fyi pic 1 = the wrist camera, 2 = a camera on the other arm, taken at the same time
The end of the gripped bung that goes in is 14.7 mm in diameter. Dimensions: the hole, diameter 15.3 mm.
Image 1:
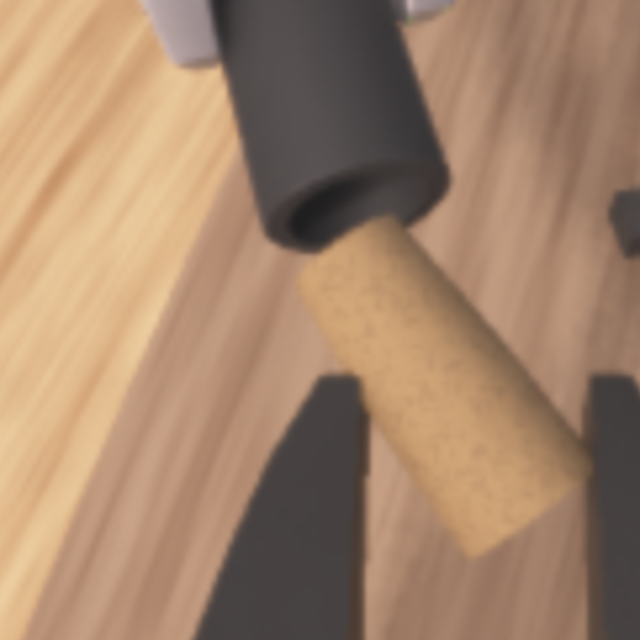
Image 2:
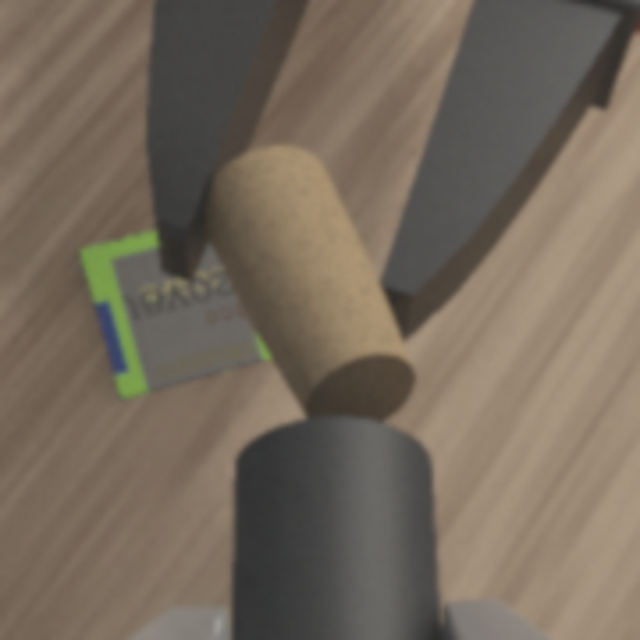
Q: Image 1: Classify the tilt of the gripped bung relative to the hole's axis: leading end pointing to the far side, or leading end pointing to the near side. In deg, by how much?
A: near side, 10 deg
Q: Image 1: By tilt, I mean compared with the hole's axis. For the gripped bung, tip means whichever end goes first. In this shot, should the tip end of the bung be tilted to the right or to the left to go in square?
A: It should be tilted to the right.
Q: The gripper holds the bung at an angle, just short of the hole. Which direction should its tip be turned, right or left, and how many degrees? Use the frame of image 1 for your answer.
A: Right, 18 degrees
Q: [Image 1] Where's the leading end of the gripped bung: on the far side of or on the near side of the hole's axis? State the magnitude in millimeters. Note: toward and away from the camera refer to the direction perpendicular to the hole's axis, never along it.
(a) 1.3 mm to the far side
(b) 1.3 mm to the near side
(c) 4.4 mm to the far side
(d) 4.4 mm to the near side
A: d
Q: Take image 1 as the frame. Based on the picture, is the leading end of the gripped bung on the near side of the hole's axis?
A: yes
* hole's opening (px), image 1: [358, 209]
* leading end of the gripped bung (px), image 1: [345, 251]
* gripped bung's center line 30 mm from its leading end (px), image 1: [527, 503]
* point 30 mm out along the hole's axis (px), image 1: [444, 485]
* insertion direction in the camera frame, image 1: [-0.30, -0.86, 0.42]
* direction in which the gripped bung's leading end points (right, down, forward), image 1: [-0.59, -0.78, 0.21]
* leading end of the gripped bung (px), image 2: [361, 395]
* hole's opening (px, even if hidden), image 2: [333, 466]
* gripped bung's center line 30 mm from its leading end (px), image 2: [267, 206]
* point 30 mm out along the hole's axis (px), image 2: [329, 234]
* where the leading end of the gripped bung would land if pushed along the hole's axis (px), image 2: [362, 445]
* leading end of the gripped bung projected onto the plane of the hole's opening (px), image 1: [330, 199]
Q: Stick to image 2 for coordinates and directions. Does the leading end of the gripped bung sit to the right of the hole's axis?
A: yes
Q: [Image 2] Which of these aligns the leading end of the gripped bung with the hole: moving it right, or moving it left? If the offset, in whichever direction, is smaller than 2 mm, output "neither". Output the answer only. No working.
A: left
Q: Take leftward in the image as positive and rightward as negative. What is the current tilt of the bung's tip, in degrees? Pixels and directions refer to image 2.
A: -19°
